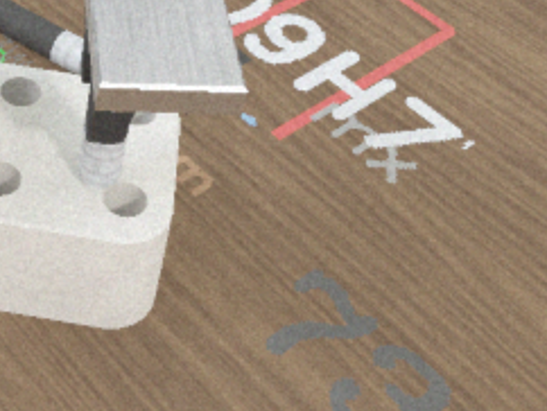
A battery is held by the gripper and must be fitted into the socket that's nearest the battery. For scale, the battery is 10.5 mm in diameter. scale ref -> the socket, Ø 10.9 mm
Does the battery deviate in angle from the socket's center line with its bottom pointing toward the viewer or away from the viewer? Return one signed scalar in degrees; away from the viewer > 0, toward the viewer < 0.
+5
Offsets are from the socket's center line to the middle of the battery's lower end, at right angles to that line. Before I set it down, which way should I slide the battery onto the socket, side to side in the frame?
Right
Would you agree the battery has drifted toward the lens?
No
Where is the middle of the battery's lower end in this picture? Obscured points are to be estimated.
(98, 171)
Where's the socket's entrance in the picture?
(125, 199)
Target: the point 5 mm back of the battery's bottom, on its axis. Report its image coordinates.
(101, 158)
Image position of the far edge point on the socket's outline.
(127, 182)
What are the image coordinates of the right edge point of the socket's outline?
(147, 203)
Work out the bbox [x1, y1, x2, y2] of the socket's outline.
[102, 181, 147, 217]
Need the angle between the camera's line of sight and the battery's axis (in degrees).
38°
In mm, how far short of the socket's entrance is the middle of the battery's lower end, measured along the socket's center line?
2 mm
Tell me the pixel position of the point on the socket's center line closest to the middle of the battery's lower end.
(126, 193)
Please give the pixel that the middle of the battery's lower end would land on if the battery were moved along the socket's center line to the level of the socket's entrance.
(97, 177)
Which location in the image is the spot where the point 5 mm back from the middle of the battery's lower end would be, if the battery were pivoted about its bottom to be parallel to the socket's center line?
(101, 156)
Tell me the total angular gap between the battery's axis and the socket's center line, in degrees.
5°
